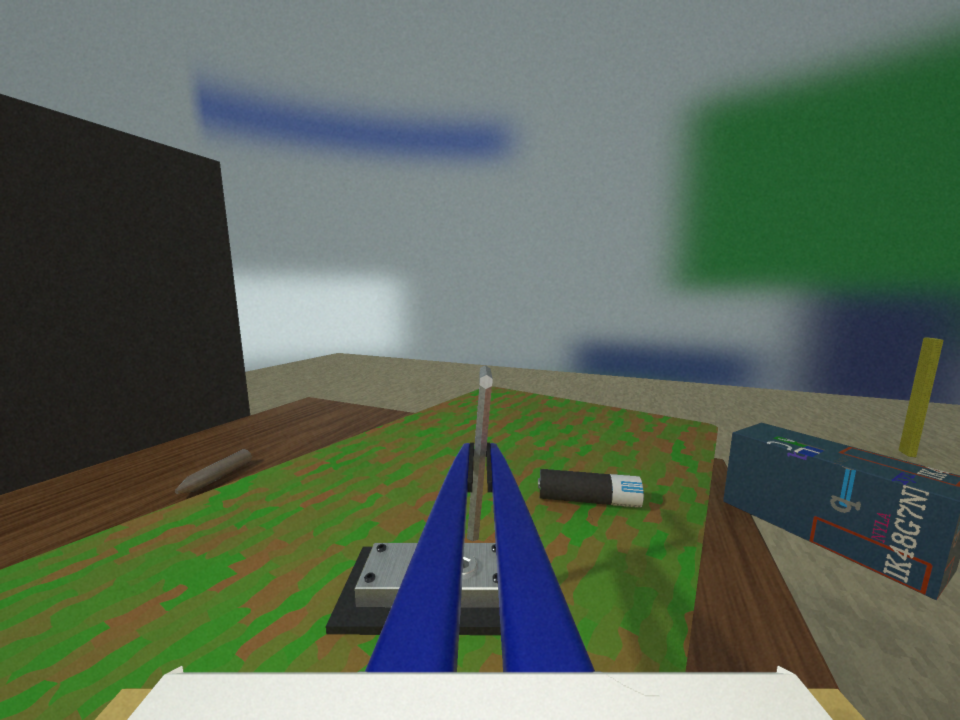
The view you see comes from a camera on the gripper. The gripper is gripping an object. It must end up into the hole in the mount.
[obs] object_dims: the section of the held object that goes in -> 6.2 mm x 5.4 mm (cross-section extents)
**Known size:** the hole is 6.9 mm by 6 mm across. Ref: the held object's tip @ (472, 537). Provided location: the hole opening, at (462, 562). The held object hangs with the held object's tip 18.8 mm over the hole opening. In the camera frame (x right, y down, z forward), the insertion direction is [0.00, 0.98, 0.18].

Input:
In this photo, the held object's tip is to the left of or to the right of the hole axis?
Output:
right
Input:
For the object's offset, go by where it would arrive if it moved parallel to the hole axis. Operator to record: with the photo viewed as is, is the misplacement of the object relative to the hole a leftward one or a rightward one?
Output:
Rightward
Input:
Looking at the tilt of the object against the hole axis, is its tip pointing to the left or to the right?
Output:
left
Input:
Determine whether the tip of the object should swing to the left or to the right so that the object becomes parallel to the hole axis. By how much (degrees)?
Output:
5 deg right
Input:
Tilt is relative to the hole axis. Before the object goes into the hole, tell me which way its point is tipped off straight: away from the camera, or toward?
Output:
Toward
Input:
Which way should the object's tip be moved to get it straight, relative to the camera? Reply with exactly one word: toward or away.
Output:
away
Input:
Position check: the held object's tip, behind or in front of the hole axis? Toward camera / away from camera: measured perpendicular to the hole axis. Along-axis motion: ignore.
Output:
in front
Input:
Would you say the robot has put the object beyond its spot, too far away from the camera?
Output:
No
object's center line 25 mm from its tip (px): (477, 487)
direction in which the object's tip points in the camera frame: [-0.08, 0.99, 0.13]
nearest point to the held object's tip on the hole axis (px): (462, 528)
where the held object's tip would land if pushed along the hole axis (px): (473, 572)
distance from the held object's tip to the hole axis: 8.5 mm
